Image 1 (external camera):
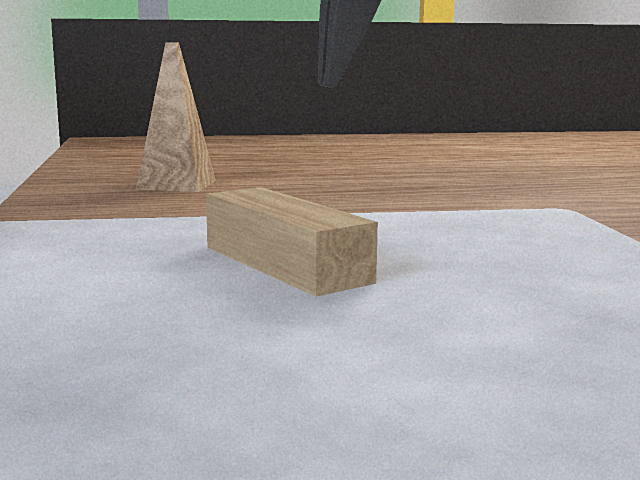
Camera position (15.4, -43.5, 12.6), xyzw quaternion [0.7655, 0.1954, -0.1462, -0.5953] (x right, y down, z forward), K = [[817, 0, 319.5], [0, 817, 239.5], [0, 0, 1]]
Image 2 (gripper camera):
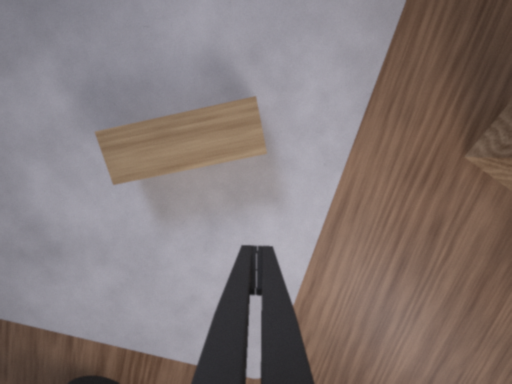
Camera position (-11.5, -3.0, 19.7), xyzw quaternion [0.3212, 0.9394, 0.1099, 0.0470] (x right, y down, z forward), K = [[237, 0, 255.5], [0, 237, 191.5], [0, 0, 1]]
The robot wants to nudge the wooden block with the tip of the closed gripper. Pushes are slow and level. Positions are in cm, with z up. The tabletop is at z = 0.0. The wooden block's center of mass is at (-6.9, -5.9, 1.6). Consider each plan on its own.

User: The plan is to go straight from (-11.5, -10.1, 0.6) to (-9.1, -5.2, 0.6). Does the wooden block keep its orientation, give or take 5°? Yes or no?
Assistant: No

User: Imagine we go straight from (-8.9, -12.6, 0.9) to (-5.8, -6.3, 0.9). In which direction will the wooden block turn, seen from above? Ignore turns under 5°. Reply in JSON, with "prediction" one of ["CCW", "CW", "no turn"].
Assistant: {"prediction": "CCW"}

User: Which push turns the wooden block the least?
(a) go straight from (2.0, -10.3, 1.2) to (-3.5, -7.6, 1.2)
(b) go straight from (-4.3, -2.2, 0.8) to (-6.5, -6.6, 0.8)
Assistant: (a)

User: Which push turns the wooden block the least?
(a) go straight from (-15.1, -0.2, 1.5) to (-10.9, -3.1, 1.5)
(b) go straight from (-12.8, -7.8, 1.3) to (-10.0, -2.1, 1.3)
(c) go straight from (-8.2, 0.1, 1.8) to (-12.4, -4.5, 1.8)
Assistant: (a)

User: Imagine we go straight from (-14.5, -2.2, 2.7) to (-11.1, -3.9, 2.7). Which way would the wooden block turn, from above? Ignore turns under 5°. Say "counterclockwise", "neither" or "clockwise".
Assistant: neither

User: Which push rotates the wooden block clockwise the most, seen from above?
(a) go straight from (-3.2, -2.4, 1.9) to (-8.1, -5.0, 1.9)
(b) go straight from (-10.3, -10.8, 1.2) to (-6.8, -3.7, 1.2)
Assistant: (b)

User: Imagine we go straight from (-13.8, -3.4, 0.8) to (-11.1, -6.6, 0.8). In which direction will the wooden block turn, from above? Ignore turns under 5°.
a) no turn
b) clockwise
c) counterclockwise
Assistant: c

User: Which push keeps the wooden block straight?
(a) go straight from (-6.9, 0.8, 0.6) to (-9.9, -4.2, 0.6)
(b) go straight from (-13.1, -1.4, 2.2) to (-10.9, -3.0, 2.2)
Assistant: (b)
